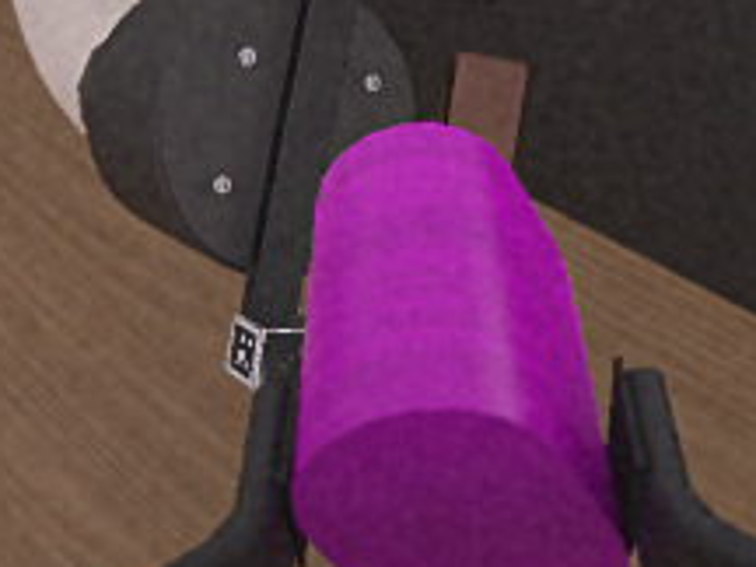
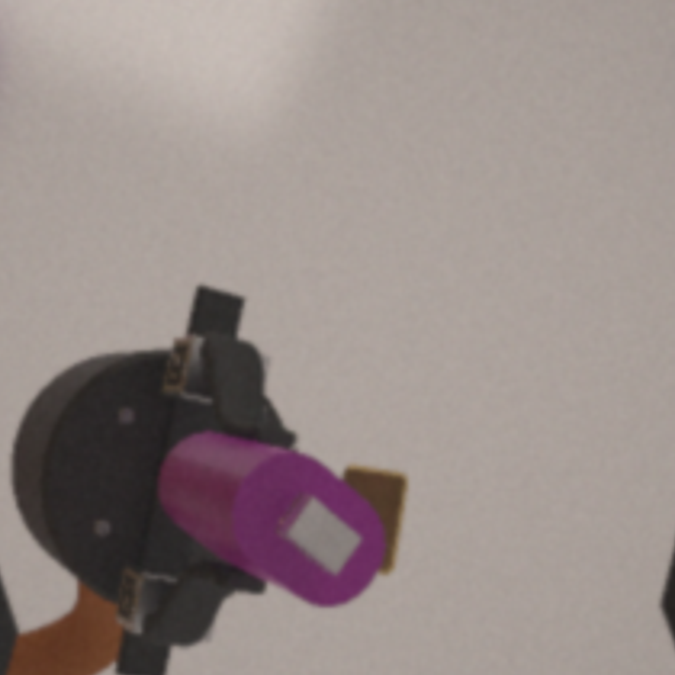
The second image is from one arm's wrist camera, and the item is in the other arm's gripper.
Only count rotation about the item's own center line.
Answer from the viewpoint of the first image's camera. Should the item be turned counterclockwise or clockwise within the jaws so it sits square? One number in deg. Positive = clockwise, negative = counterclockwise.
26
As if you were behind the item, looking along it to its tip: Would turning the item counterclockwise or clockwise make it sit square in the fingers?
clockwise
